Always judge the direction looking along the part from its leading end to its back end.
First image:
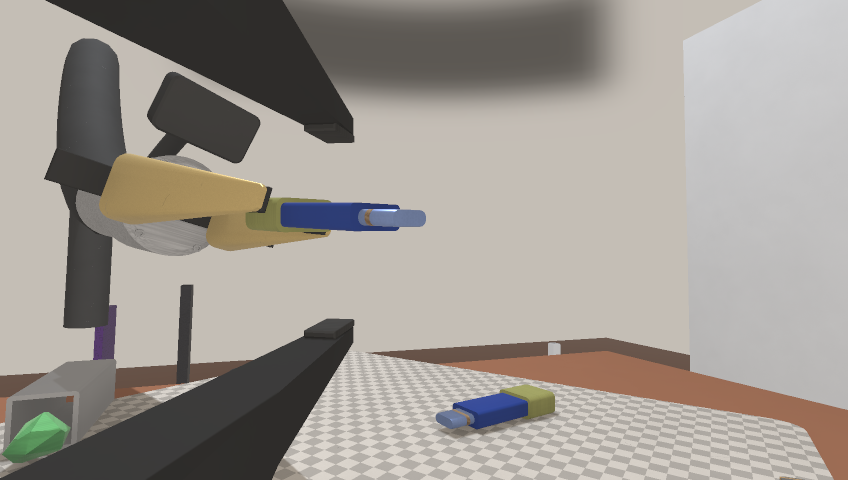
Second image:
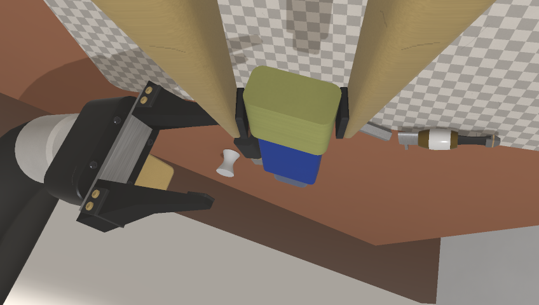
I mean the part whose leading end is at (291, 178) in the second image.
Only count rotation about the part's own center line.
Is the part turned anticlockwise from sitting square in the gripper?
Yes
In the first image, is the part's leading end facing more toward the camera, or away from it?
Toward
